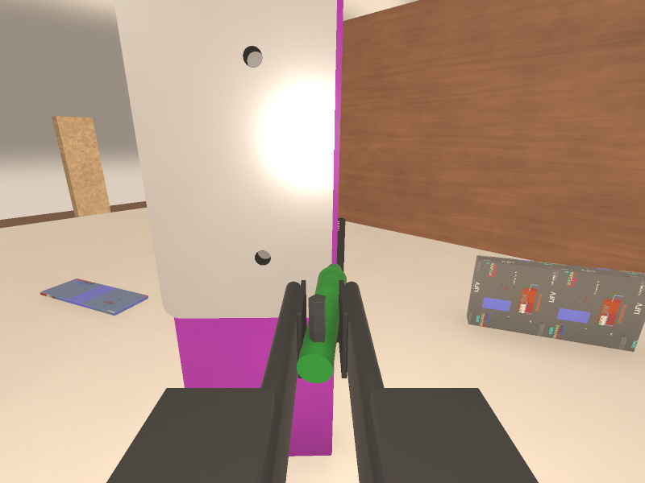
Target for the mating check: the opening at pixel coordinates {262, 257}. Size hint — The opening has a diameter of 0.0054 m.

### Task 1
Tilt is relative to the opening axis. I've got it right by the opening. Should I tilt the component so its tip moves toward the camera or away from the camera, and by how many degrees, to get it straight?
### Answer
Tip away from the camera, 5°
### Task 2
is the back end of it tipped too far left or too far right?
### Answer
left
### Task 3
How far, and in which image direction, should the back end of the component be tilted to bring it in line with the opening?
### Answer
8° to the right
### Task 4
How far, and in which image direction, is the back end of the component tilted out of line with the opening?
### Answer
8° to the left
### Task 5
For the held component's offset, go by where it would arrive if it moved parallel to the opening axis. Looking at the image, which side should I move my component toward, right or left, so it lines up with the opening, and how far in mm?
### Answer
Left, 24 mm
